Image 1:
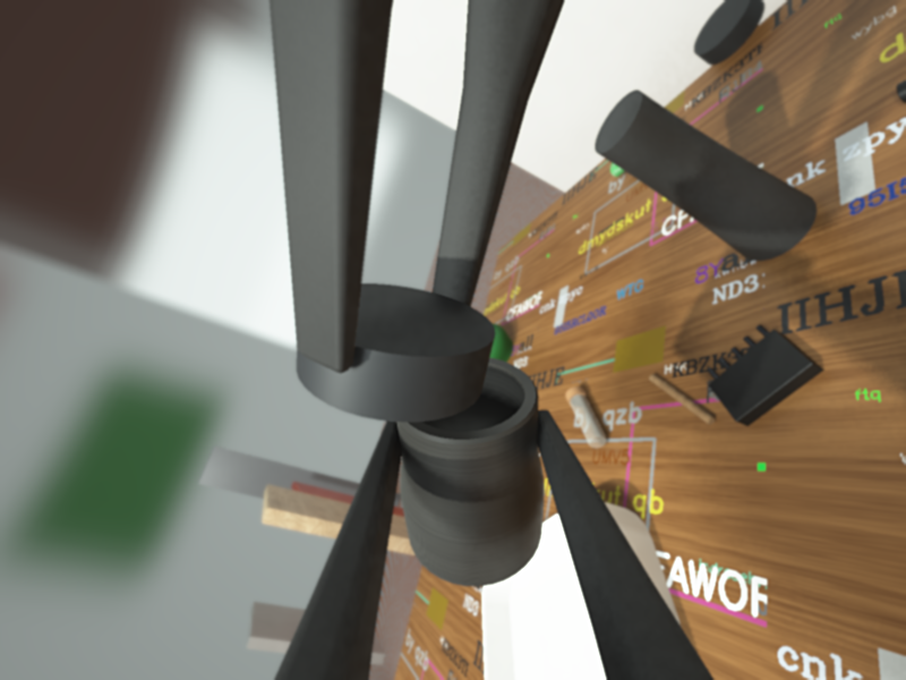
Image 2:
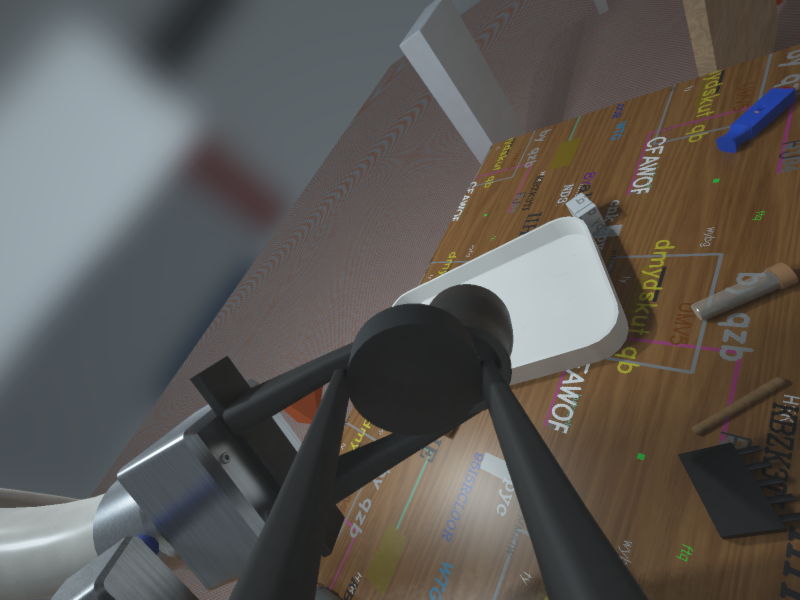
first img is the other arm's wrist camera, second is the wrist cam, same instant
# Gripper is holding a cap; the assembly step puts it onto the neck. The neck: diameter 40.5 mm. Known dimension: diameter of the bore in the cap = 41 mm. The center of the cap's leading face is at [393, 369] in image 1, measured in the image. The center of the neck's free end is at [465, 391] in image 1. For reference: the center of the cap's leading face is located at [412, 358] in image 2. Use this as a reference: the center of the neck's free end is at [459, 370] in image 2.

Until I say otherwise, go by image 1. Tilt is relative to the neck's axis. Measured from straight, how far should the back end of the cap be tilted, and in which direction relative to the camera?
5°, toward the camera
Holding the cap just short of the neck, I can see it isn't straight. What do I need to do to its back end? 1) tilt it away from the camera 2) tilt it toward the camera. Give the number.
2
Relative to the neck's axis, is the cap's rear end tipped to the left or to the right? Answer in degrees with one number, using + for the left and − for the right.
-15
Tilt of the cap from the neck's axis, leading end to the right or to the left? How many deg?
15 degrees left
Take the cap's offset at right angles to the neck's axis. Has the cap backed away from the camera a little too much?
No
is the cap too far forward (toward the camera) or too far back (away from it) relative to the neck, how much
too far forward, 6.5 mm
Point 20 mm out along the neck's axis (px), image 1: [461, 329]
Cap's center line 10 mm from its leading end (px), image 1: [398, 333]
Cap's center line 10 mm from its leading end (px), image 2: [413, 374]
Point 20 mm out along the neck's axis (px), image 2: [455, 396]
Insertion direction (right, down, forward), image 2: [0.22, -0.28, 0.93]
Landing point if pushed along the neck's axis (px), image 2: [419, 343]
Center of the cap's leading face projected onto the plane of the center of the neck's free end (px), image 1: [400, 414]
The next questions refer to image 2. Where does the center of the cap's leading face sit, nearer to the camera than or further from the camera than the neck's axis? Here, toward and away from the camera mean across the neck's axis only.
Nearer
